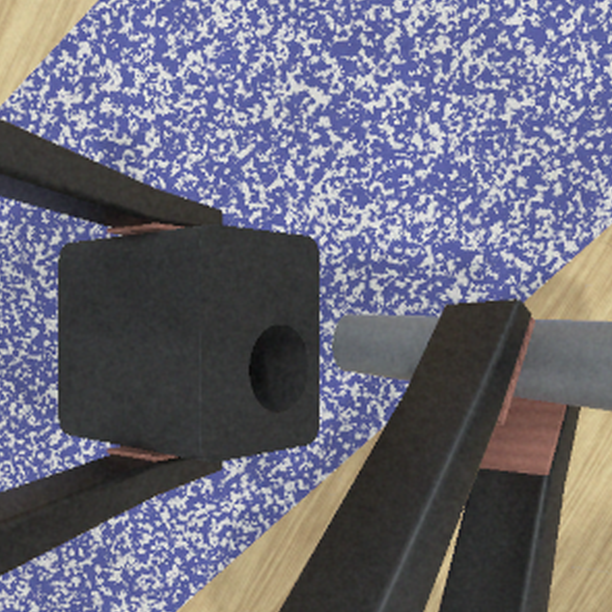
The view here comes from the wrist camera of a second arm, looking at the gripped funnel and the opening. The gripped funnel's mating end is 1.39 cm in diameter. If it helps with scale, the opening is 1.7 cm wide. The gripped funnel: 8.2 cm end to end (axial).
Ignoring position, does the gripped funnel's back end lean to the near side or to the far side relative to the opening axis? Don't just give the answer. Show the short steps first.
Tip at (348, 342)
30 mm back along its center line: (500, 356)
If it were straight, that would be at (494, 346)
The difference has a component of 6.8 px to the far side
At about 2.78 px/mm, that's 6.8 / 2.78 = 2.4 mm
Its back end leans asin(2.4 / 30) = 5° that way, so its tip points to the near side
=> far side
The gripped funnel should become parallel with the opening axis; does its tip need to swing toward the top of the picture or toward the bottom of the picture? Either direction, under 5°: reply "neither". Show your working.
Tip at (348, 342)
30 mm back along its center line: (500, 356)
If it were straight, that would be at (494, 346)
The difference has a component of 9.4 px toward the bottom of the picture
At about 6.02 px/mm, that's 9.4 / 6.02 = 1.6 mm
Its back end leans asin(1.6 / 30) = 3° that way, so its tip points toward the top of the picture
=> neither
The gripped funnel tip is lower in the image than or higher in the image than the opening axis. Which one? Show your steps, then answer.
Tip at (348, 342), opening at (280, 368)
Gap along the axis ≈ 9.6 mm
Pushed straight in, it lands at (309, 341)
Its miss has a component of 27.8 px toward the top of the picture
Scale that way ≈ 5.09 px/mm
Offset = 27.8 / 5.09 = 5.5 mm
=> higher
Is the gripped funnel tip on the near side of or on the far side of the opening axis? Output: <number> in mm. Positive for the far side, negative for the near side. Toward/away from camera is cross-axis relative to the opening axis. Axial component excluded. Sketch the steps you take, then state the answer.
Tip at (348, 342), opening at (280, 368)
Gap along the axis ≈ 9.6 mm
Pushed straight in, it lands at (309, 341)
Its miss has a component of 28.6 px to the far side
Scale that way ≈ 3.33 px/mm
Offset = 28.6 / 3.33 = 8.6 mm
=> 8.6
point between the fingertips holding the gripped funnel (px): (515, 347)
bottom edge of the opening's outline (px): (278, 412)
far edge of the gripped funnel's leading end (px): (363, 343)
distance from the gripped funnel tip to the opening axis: 10.2 mm
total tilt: 6°
